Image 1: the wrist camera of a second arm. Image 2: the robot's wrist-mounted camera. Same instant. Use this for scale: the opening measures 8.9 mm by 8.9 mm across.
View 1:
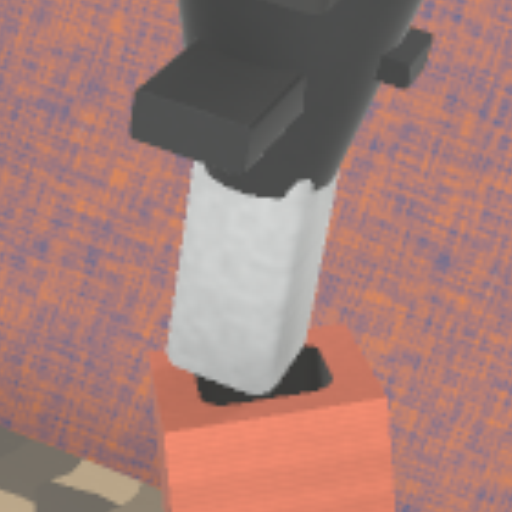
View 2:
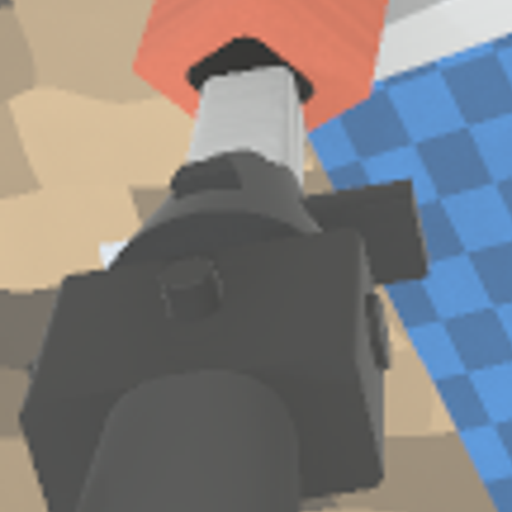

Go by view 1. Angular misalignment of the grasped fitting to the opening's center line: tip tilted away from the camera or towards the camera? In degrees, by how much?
away, 18 degrees

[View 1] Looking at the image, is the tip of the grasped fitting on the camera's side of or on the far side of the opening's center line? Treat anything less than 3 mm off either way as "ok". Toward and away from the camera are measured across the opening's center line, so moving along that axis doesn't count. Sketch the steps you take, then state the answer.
View 1: tip at (236, 349), opening at (262, 373)
View 2: tip at (255, 111), opening at (250, 83)
Let g be the gap along the axis, d the offset away from view 1's camera, and s the offset to the right in view 1
s ≈ -1.6 mm
In view 1 it looks 1.8 mm out along the axis: 0.93 g + 0.38 d = 1.8
In view 2 it looks 1.0 mm across the axis (right is positive): -0.63 d - 0.77 s = 1.0
Solving: g = 1.8 mm, d = 0.4 mm
Final answer: ok

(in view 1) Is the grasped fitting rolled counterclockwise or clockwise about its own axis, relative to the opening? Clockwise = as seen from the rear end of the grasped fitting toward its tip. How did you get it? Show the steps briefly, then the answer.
Across its tip, its midline runs from (184, 330) to (289, 369)
Matched to the opening, that would run from (179, 349) to (293, 350)
So it's rolled about 31° clockwise
Final answer: clockwise

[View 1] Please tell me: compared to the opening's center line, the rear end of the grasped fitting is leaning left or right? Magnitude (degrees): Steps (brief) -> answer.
Tip at (236, 349)
20 mm back along its center line: (279, 97)
If it were straight, that would be at (212, 63)
The difference has a component of 63.3 px right
At about 15.79 px/mm, that's 63.3 / 15.79 = 4.0 mm
Its rear end leans asin(4.0 / 20) = 12° that way, so its tip points left
Final answer: right, 12 degrees

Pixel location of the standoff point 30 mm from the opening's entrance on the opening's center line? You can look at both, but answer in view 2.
(175, 375)

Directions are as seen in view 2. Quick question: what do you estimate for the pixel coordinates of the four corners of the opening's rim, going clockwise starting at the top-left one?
(176, 75), (247, 29), (324, 91), (252, 134)

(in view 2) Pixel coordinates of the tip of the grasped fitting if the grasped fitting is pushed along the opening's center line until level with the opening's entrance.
(259, 96)

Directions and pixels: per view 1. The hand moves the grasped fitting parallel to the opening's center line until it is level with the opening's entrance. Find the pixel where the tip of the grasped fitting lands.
(239, 374)

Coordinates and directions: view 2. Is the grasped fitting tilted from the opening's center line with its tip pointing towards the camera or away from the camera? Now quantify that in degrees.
away, 21 degrees

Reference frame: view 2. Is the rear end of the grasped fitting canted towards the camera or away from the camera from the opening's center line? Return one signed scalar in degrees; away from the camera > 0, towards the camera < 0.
-21
